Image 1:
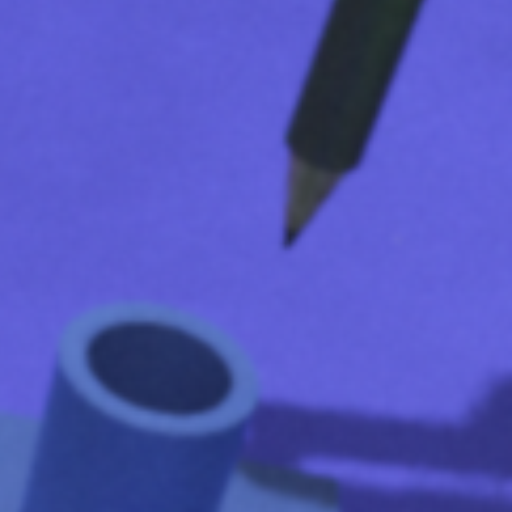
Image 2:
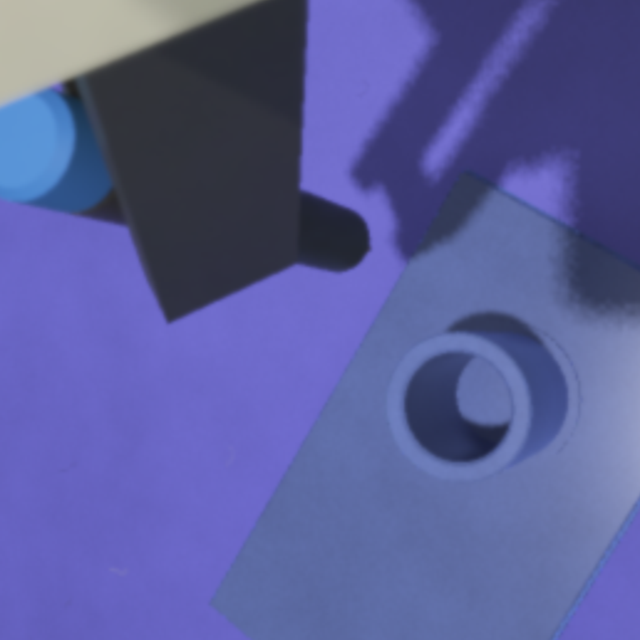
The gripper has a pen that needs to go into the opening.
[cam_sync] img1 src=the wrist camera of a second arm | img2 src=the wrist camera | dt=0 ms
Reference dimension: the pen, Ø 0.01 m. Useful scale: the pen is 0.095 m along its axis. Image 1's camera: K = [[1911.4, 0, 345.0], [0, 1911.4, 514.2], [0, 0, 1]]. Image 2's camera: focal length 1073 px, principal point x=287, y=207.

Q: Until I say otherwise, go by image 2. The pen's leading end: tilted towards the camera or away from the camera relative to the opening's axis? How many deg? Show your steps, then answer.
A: Leading end at x=368, y=248
50 mm back along its center line: x=242, y=210
If it were straight, that would be at x=228, y=219
The difference has a component of 13.6 px towards the camera
At about 7.41 px/mm, that's 13.6 / 7.41 = 1.8 mm
Its tail end leans asin(1.8 / 50) = 2° that way, so its leading end points away from the camera
So: away, 2°
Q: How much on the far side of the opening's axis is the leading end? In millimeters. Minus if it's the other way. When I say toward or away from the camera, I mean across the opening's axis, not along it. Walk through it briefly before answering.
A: Image 2: leading end at x=368, y=248, opening at x=455, y=407
Image 1: leading end at x=286, y=247, opening at x=160, y=363
Let g be the gap along the axis, d the offset away from image 2's camera, and s the offset downward in image 2
s ≈ -25.1 mm
In image 2 it looks 7.1 mm out along the axis: 0.27 g + 0.93 d + 0.26 s = 7.1
In image 1 it looks 18.4 mm out along the axis: 0.8 g + 0.46 d - 0.37 s = 18.4
Solving: g = 3.6 mm, d = 13.6 mm
So: 13.6
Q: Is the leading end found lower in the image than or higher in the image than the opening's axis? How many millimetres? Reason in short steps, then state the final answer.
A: Leading end at x=368, y=248, opening at x=455, y=407
Gap along the axis ≈ 3.4 mm
Pushed straight in, it lands at x=375, y=250
Its miss has a component of 155.4 px up in the image
Scale that way ≈ 6.18 px/mm
Offset = 155.4 / 6.18 = 25.1 mm
So: higher, 25.1 mm
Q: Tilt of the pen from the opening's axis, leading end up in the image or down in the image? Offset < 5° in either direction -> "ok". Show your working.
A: Leading end at x=368, y=248
50 mm back along its center line: x=242, y=210
If it were straight, that would be at x=228, y=219
The difference has a component of 9.3 px up in the image
At about 8.22 px/mm, that's 9.3 / 8.22 = 1.1 mm
Its tail end leans asin(1.1 / 50) = 1° that way, so its leading end points down in the image
So: ok
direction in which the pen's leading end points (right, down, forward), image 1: [-0.32, 0.70, 0.64]
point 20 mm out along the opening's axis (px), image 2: x=418, y=416
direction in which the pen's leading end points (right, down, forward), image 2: [0.37, 0.13, 0.92]
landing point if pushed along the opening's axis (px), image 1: x=279, y=269
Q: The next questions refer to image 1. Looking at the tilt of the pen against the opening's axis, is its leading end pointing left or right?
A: left
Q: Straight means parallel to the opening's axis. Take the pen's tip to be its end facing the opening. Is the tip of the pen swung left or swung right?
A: It's swung left.
